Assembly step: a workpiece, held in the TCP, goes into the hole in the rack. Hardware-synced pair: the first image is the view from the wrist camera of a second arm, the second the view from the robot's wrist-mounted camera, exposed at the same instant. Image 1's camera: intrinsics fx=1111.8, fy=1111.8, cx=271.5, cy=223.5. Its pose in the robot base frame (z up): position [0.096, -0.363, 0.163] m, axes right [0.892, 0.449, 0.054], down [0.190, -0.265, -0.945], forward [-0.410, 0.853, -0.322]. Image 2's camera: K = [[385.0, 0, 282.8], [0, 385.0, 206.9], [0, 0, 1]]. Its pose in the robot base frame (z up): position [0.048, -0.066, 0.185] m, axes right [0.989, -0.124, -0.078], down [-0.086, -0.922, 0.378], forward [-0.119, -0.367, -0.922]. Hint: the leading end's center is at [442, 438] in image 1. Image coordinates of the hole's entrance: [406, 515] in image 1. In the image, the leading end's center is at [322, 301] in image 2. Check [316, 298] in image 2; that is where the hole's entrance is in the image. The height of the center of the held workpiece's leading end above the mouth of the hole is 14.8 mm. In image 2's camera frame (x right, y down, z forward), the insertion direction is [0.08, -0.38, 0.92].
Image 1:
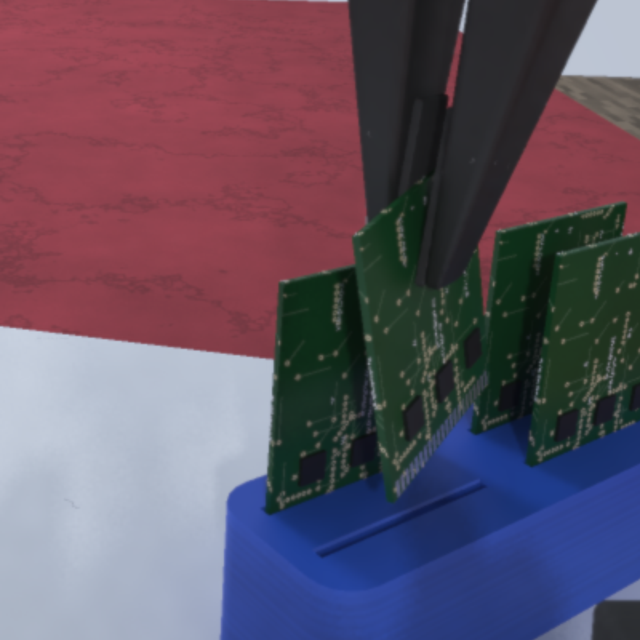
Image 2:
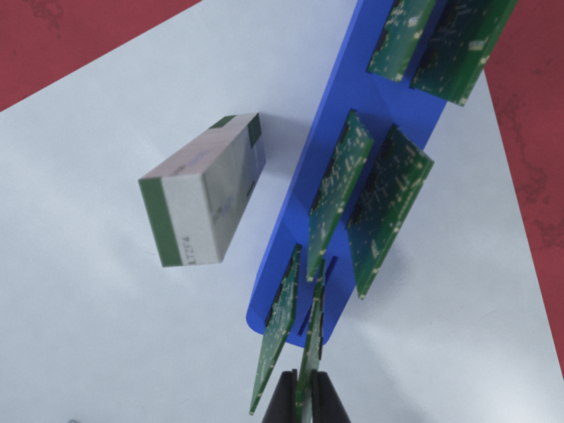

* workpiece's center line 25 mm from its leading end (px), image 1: [430, 331]
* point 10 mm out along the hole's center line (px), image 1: [411, 472]
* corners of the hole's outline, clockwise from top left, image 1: [315, 550], [480, 480], [487, 484], [322, 555]
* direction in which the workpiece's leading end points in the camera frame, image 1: [0.15, 0.91, 0.38]
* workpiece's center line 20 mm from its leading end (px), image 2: [315, 340]
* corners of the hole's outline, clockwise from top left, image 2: [333, 256], [337, 257], [301, 336], [297, 334]
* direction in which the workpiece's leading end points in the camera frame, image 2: [0.20, -0.52, 0.83]
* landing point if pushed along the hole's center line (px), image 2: [321, 281]
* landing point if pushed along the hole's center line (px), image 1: [434, 500]
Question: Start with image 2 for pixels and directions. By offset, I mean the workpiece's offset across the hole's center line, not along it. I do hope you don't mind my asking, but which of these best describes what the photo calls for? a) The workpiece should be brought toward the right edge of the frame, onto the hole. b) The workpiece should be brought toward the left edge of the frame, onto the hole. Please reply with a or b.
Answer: b
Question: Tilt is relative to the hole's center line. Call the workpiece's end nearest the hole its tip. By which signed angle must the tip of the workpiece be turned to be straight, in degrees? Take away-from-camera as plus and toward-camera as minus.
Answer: +9°
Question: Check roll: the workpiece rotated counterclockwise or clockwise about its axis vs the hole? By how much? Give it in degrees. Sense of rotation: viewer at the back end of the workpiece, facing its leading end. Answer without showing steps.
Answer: 19° counterclockwise
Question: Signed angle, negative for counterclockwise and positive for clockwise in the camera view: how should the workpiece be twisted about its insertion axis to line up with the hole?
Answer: 19°
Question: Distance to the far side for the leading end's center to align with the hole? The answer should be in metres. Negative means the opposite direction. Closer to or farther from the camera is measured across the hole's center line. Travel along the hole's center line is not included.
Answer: 0.0088
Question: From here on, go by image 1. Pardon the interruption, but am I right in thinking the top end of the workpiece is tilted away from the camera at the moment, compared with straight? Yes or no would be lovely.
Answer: No
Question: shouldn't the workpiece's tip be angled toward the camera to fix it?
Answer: yes
